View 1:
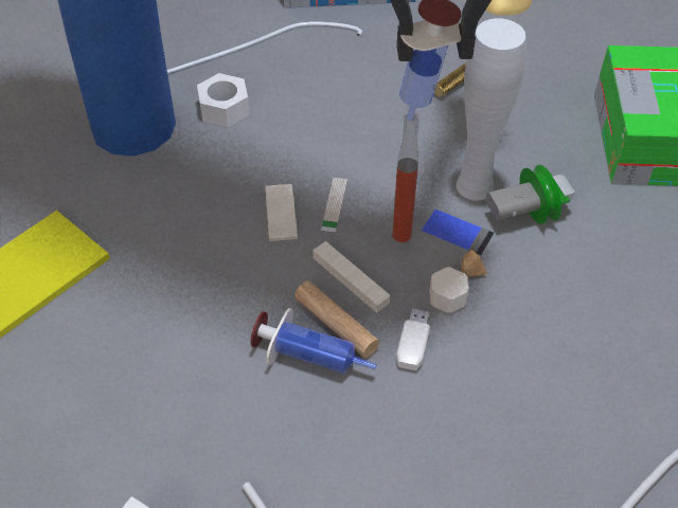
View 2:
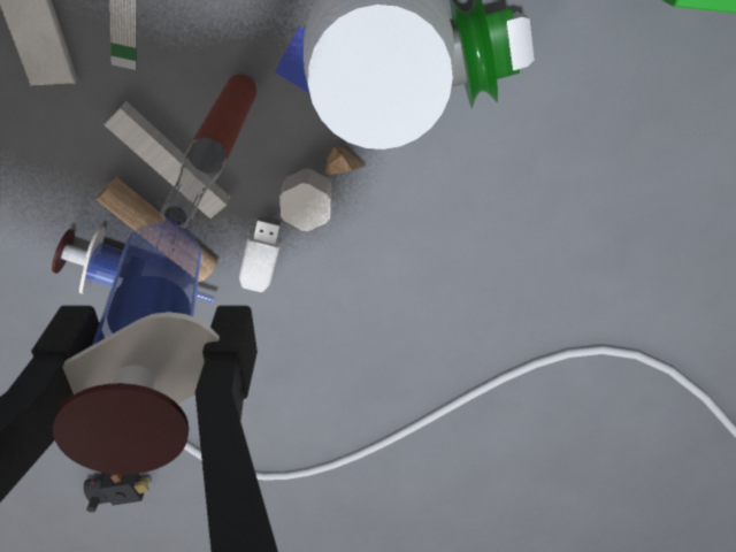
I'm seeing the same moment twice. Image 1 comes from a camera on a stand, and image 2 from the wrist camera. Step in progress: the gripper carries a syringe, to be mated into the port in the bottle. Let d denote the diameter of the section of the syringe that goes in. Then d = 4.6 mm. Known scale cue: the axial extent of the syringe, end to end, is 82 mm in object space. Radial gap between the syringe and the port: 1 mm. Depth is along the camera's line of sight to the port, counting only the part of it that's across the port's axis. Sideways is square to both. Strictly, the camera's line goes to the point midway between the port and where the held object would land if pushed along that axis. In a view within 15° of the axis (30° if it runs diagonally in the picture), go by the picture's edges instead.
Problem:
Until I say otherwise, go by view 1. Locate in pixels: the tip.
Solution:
(409, 118)
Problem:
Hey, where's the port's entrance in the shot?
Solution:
(411, 117)
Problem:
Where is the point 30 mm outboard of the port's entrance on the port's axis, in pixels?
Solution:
(414, 80)
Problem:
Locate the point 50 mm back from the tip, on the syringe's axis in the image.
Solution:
(427, 55)
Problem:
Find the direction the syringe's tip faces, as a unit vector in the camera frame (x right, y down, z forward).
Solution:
[-0.15, 0.63, 0.76]
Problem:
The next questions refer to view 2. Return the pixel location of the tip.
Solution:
(171, 221)
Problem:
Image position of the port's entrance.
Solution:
(175, 215)
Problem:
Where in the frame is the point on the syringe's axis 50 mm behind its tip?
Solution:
(146, 326)
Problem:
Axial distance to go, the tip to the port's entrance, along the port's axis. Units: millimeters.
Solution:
0.4 mm
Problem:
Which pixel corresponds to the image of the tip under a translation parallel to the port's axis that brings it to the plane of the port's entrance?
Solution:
(171, 220)
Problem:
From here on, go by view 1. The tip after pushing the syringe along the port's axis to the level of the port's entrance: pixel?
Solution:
(409, 118)
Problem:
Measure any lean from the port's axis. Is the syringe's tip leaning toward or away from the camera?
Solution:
It's leaning toward the camera.
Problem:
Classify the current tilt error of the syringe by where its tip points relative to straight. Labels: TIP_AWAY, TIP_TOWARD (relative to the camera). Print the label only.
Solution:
TIP_TOWARD
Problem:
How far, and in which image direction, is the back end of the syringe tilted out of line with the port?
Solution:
9° to the right
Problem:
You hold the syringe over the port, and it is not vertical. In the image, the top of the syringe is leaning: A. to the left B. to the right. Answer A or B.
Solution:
B
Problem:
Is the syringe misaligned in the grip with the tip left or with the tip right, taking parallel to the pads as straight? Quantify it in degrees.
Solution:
Left, 9°
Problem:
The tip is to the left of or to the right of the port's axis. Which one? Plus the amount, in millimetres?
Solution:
Left, 1.3 mm
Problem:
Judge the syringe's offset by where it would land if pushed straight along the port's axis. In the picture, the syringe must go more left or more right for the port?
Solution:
More right
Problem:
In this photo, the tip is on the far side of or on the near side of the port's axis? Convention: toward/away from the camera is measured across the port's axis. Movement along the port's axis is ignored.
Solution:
Near side
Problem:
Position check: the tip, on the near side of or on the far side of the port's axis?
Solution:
Near side
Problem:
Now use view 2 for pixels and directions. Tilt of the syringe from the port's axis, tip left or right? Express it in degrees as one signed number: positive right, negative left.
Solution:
-7
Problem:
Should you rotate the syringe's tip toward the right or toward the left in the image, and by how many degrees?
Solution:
Toward the right, 7°
